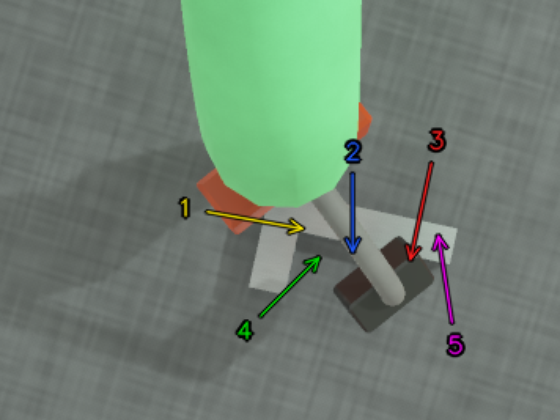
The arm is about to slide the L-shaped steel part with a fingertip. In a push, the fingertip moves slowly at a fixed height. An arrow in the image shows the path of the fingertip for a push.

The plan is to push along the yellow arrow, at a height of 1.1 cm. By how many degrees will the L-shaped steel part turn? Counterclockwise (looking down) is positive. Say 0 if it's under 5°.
0

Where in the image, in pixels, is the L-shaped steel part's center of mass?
(337, 235)

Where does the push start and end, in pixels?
From (207, 211) to (302, 228)
